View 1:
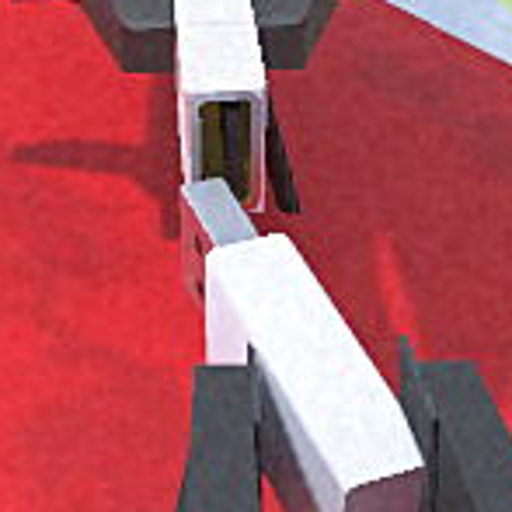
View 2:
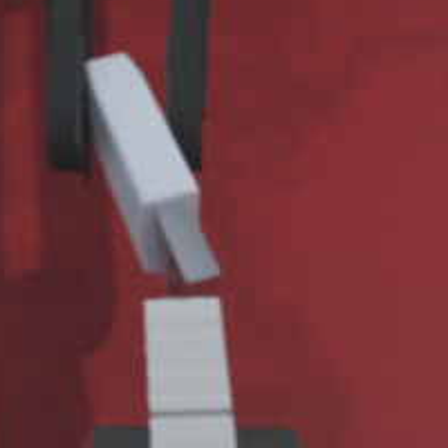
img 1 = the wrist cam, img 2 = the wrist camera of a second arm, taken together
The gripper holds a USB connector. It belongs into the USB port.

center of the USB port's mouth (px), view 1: [225, 154]
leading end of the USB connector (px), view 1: [201, 228]
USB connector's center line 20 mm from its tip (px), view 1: [276, 355]
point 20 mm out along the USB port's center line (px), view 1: [242, 275]
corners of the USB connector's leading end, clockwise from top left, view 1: [178, 184], [221, 174], [223, 270], [181, 280]
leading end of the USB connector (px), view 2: [204, 308]
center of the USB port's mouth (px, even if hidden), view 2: [183, 338]
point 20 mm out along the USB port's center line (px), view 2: [172, 200]
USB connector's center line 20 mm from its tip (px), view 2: [152, 189]
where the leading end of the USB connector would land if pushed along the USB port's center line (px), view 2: [209, 358]
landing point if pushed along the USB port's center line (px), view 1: [197, 190]
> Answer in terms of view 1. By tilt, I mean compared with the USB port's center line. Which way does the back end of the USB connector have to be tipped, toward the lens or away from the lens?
Toward the lens
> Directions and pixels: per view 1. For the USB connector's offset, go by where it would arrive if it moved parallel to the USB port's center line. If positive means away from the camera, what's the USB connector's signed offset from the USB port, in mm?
+4.0 mm
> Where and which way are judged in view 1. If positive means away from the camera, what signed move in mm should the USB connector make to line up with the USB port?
-4.0 mm
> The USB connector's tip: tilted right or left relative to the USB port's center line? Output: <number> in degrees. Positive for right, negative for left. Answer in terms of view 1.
-16
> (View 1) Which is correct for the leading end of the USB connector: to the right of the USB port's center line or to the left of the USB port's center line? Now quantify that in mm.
left, 3.4 mm
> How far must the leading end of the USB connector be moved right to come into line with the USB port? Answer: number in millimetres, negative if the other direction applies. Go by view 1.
3.4
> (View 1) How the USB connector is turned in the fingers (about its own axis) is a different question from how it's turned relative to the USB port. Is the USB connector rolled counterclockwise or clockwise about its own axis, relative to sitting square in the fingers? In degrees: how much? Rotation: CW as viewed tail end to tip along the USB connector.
0°
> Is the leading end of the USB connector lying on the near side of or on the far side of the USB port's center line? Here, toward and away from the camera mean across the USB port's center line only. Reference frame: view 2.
far side
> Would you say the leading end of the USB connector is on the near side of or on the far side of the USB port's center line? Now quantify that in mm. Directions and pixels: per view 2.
far side, 4.4 mm
